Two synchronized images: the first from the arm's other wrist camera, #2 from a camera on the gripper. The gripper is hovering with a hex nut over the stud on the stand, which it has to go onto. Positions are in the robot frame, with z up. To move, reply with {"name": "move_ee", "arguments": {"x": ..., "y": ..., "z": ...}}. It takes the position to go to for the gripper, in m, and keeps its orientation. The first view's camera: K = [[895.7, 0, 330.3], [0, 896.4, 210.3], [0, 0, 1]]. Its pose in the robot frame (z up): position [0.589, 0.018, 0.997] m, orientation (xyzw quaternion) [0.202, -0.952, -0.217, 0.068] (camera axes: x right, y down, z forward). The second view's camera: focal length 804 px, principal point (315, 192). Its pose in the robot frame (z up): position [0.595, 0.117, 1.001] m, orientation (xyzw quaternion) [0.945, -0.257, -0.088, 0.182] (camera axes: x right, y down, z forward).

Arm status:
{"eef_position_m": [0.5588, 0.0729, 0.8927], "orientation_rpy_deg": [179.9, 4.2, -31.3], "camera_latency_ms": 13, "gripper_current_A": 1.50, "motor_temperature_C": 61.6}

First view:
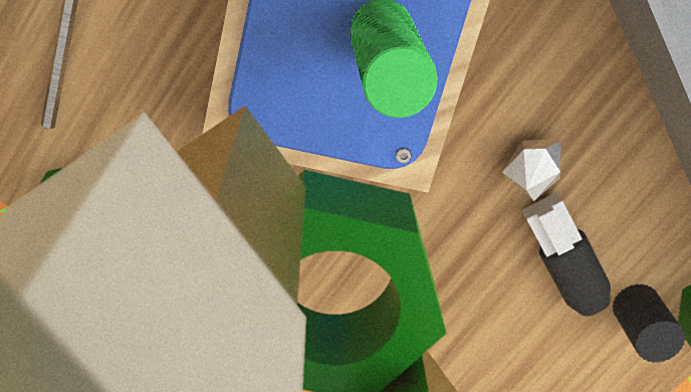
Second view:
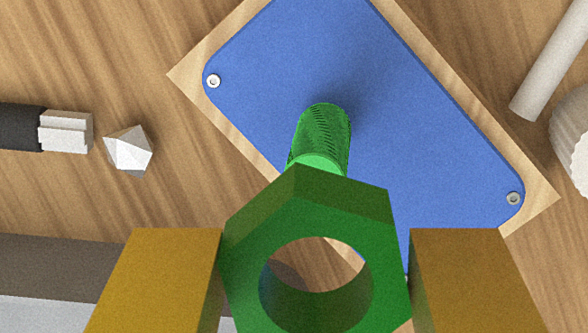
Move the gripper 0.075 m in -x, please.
{"name": "move_ee", "arguments": {"x": 0.4838, "y": 0.0729, "z": 0.8927}}
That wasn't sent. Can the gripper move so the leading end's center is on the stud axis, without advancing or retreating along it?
{"name": "move_ee", "arguments": {"x": 0.5457, "y": 0.0618, "z": 0.8927}}
